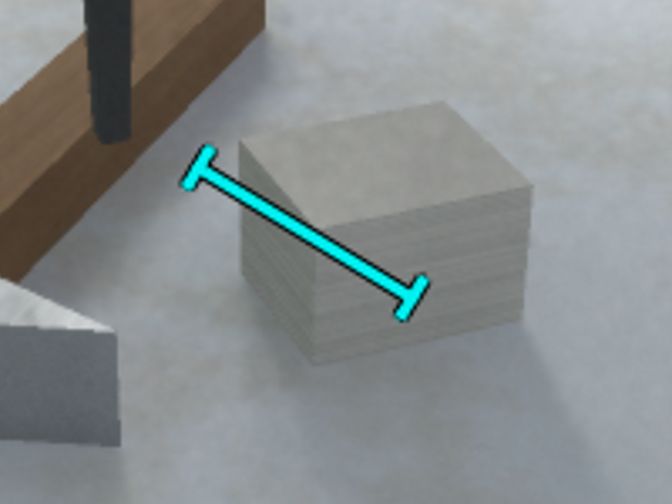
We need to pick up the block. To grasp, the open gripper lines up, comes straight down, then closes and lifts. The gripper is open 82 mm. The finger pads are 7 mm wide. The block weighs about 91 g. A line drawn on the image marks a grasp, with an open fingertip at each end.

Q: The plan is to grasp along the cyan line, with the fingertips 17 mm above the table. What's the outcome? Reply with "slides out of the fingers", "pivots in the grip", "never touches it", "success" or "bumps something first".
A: success
